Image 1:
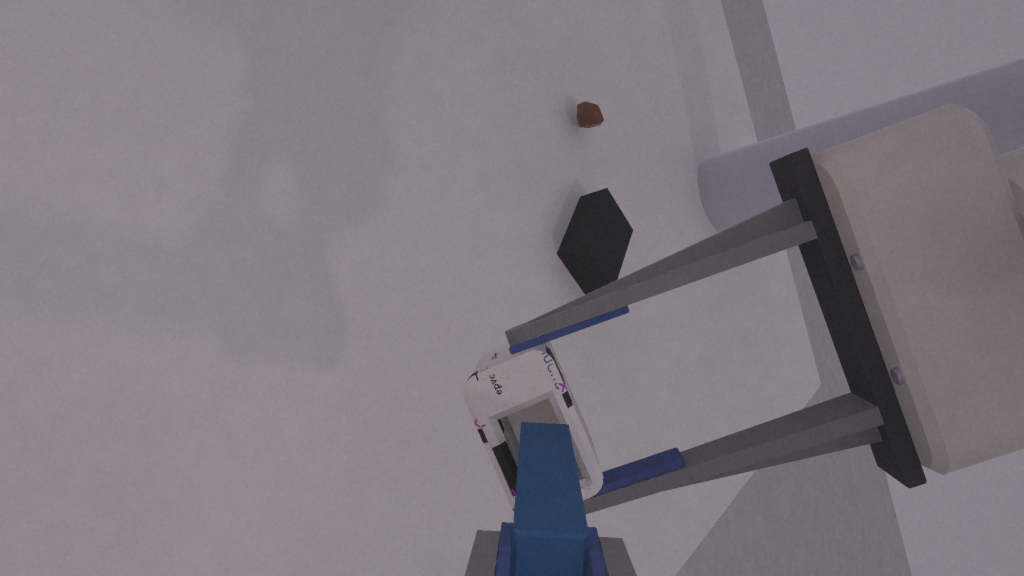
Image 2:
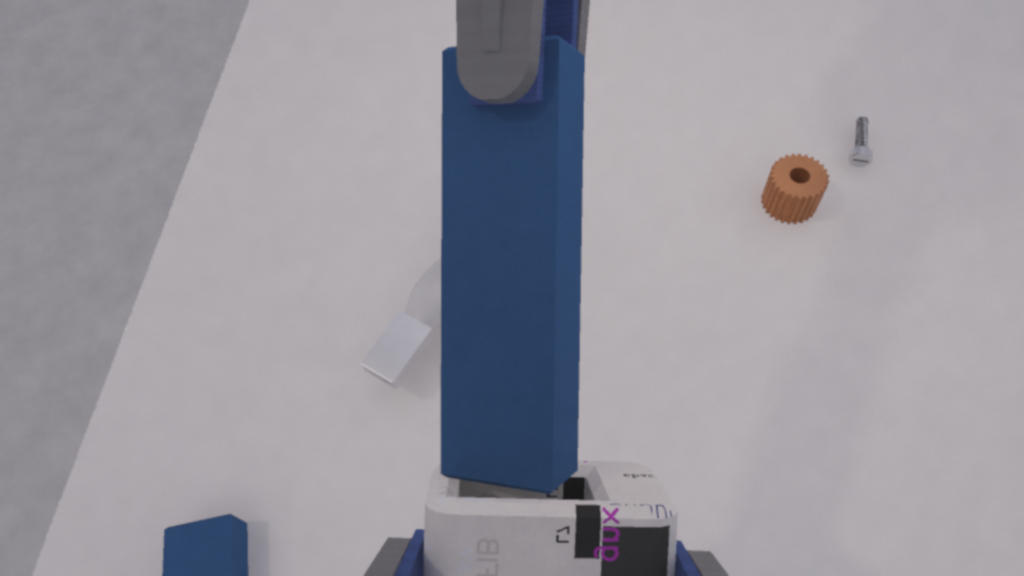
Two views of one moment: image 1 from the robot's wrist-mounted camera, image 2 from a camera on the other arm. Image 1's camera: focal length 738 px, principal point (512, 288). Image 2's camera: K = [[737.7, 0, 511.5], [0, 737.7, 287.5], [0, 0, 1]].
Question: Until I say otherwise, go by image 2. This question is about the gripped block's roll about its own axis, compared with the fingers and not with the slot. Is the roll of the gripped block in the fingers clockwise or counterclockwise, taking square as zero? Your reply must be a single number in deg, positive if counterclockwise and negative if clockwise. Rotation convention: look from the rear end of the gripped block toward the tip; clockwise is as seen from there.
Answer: 0

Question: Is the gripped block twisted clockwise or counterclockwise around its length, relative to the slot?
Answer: clockwise

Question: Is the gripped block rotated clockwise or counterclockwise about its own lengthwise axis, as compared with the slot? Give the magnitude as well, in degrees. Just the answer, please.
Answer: 26 degrees clockwise

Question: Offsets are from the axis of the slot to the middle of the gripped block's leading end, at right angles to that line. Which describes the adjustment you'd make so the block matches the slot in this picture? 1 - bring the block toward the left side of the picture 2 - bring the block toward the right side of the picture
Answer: 2

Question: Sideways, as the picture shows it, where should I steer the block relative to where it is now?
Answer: Further right
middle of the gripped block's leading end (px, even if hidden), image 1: (543, 461)
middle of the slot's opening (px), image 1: (540, 450)
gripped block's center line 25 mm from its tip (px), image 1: (544, 490)
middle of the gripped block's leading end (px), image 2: (509, 476)
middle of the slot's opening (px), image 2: (525, 479)
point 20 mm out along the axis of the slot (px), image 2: (529, 380)
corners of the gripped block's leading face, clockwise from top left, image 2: (446, 477), (474, 460), (572, 475), (549, 494)
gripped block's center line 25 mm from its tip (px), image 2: (511, 351)
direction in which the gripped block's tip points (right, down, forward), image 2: [-0.01, 1.00, 0.07]
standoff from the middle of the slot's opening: 0 mm
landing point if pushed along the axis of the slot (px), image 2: (509, 478)
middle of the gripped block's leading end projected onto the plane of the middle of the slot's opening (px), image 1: (543, 461)

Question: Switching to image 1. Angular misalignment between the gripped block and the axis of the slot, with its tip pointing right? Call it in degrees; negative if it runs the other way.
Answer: 0
